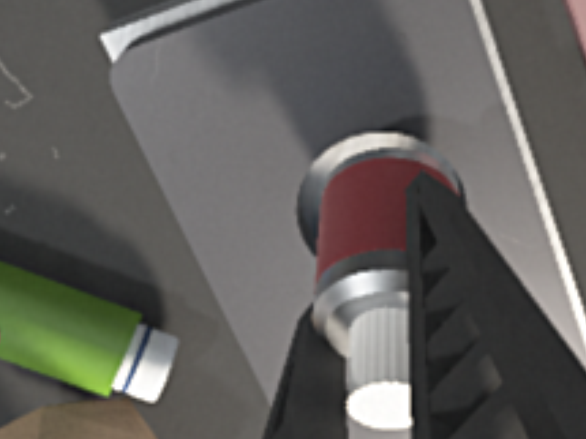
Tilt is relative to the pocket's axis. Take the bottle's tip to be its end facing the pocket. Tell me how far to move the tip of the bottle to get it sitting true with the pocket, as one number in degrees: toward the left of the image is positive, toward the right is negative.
3°
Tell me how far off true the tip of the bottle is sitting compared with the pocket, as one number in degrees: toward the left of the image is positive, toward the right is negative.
-3°
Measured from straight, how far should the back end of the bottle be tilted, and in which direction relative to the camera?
20°, toward the camera
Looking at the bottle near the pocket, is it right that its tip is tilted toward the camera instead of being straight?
Yes
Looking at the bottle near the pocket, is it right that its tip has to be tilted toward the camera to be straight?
No
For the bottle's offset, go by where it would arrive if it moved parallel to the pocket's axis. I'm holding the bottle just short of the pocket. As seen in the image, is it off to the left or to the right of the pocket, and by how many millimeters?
To the right, 2 mm
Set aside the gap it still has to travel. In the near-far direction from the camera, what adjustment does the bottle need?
Move it farther from the camera.
